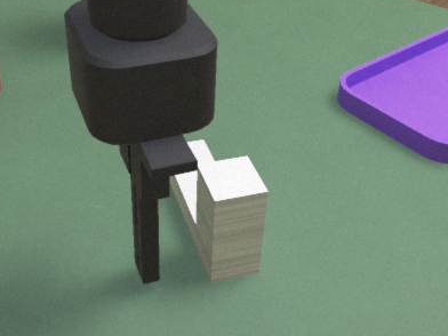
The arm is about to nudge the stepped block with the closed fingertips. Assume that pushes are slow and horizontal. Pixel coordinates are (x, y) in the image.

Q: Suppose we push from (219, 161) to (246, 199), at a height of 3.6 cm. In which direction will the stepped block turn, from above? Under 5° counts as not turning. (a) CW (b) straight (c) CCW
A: a
